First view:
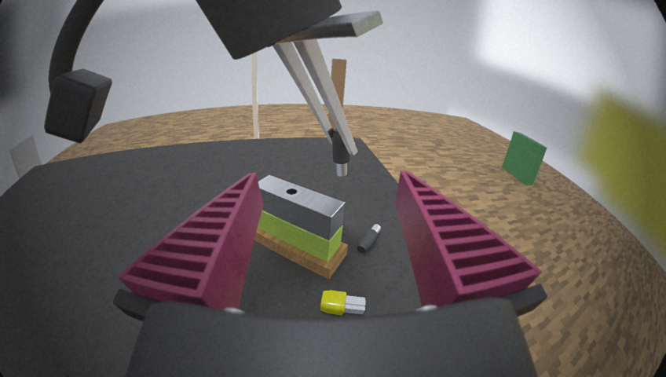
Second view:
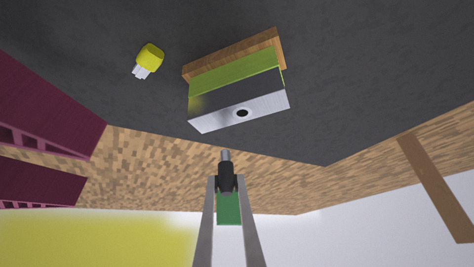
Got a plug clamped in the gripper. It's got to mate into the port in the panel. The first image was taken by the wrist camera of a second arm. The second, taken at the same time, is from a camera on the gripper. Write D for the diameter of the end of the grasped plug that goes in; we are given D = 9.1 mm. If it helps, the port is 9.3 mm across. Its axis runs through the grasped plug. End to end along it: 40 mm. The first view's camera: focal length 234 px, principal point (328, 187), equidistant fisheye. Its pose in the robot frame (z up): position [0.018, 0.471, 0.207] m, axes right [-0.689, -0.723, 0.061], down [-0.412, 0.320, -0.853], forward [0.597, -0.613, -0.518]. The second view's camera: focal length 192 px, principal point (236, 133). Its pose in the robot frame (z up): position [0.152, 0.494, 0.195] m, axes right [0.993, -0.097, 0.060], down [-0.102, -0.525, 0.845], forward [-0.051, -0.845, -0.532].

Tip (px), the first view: (341, 174)
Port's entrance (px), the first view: (291, 191)
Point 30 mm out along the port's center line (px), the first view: (291, 157)
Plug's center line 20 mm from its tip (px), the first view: (341, 153)
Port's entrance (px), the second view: (242, 113)
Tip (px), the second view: (225, 151)
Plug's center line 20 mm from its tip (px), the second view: (225, 170)
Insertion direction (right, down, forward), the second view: [-0.06, -0.84, 0.53]
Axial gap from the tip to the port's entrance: 12 mm
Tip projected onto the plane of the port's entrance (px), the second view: (224, 139)
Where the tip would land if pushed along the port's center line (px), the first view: (340, 186)
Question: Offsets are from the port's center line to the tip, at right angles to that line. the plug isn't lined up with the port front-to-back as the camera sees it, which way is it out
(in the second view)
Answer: back, away from the camera
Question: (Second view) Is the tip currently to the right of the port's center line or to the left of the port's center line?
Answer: Left
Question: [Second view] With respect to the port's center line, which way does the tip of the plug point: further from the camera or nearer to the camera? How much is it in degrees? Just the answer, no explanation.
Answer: 7° further
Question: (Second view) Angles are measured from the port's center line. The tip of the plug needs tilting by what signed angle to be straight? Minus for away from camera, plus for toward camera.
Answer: +7°
